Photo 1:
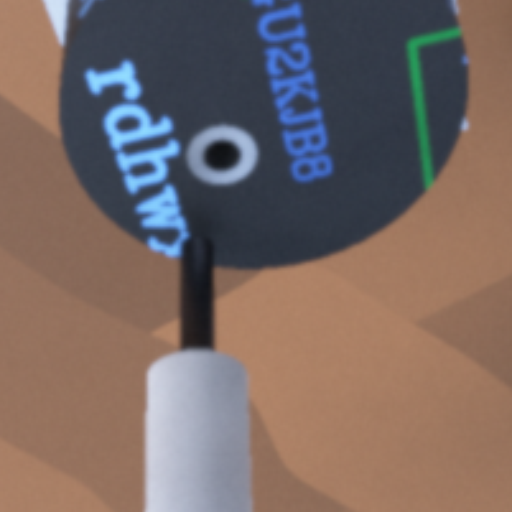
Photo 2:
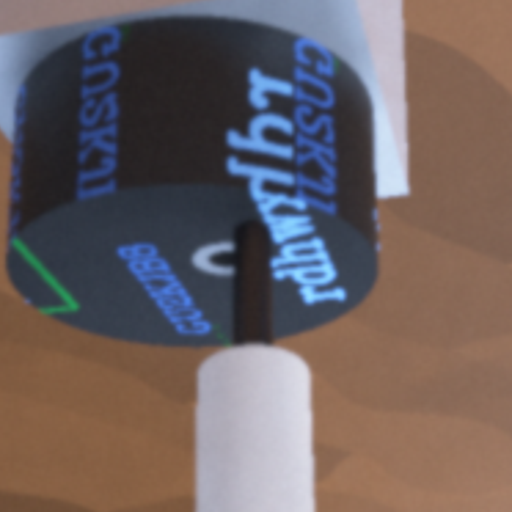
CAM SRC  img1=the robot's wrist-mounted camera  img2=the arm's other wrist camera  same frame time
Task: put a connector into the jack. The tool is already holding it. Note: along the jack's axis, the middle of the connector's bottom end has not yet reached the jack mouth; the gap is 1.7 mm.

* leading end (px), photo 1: (196, 242)
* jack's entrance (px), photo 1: (222, 155)
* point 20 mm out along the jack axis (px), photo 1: (227, 283)
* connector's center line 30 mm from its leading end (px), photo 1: (198, 476)
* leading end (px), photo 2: (252, 227)
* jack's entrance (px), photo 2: (226, 258)
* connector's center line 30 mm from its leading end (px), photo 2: (254, 486)
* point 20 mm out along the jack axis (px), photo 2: (225, 429)
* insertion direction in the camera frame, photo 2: [0.01, -0.97, 0.26]
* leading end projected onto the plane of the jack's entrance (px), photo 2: (252, 212)
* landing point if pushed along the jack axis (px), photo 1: (196, 232)
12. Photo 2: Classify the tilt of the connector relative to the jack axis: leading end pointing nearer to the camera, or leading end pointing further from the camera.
further
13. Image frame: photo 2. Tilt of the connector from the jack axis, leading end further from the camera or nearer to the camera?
further
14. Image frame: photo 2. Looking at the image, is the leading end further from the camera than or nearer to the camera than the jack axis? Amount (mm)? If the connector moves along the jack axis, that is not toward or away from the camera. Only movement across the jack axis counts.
nearer, 11 mm
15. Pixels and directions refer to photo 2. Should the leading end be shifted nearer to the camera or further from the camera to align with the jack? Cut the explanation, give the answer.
further
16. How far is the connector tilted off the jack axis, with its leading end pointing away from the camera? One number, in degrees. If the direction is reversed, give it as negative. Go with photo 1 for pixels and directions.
-11
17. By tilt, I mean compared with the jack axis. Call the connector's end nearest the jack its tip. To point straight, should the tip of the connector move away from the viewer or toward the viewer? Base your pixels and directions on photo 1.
away
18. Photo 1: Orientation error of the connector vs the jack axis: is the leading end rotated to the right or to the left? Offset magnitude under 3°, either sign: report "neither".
neither
